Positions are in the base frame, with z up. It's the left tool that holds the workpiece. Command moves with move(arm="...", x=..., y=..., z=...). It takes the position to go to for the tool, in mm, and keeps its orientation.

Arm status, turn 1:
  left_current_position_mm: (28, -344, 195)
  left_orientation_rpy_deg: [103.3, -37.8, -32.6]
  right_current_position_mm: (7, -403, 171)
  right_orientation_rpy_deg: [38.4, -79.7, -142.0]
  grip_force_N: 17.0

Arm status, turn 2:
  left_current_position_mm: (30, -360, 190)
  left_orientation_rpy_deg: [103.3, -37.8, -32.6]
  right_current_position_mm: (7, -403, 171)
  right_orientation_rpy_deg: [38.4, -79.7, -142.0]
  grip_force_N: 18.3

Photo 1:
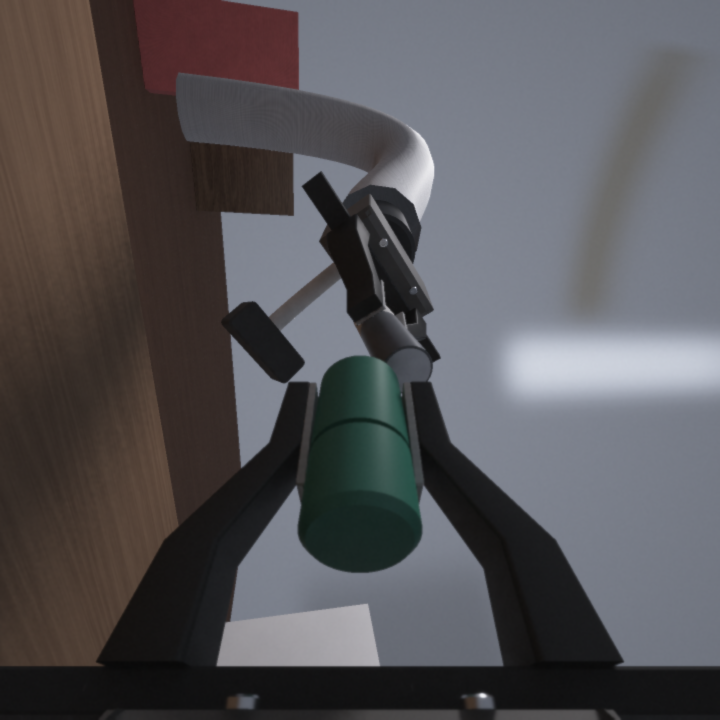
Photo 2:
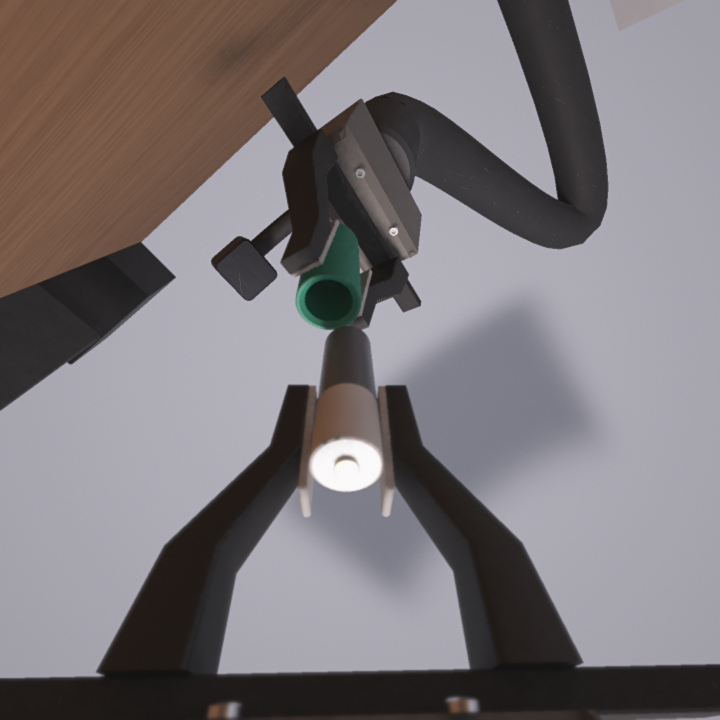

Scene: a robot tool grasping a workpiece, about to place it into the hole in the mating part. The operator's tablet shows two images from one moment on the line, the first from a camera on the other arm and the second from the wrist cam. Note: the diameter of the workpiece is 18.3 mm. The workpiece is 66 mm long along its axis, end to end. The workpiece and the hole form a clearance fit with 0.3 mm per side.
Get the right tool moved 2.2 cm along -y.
move(arm="right", x=7, y=-425, z=171)
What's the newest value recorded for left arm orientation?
[103.3, -37.8, -32.6]
